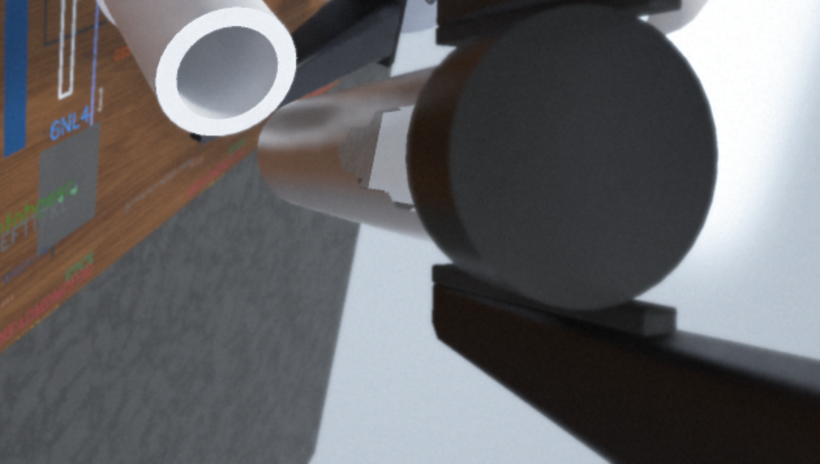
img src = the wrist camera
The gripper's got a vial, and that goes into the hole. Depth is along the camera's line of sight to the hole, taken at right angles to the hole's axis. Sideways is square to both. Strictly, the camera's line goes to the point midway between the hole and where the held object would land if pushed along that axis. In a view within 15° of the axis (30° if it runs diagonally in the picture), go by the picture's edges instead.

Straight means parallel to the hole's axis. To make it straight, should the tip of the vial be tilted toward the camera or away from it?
The tip should be tilted 35° toward the camera.

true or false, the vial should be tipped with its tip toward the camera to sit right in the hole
true

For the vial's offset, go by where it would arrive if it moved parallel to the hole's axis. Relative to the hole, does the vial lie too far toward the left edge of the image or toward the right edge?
It lies too far toward the right edge.

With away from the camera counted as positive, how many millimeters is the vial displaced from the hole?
7 mm

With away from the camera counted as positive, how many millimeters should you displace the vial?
-7 mm

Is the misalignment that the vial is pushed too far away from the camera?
Yes
